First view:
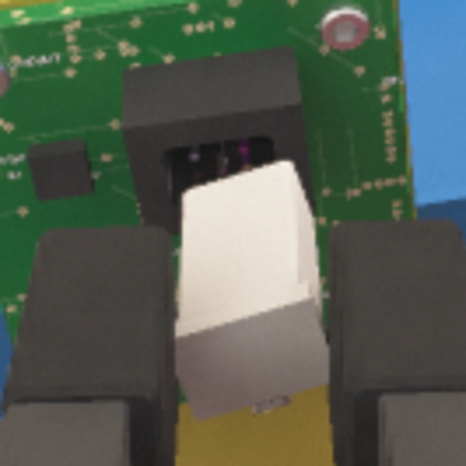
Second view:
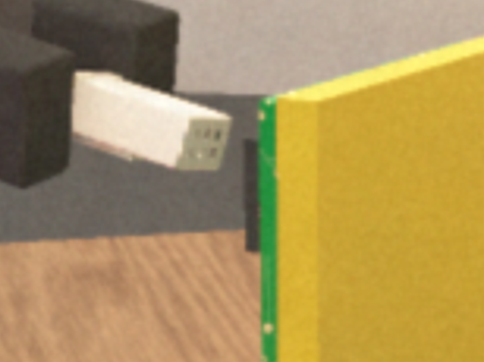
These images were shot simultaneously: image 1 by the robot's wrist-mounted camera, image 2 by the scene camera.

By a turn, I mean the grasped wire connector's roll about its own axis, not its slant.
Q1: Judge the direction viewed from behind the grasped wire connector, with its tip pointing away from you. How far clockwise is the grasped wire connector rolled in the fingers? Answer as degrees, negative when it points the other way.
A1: -17.8

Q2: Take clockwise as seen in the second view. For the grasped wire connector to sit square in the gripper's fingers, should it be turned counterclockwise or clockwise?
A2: Counterclockwise

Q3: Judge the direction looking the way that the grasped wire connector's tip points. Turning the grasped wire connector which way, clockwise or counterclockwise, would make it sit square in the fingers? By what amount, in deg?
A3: Clockwise, 17.8 deg

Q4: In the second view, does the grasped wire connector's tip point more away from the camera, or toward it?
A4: Toward
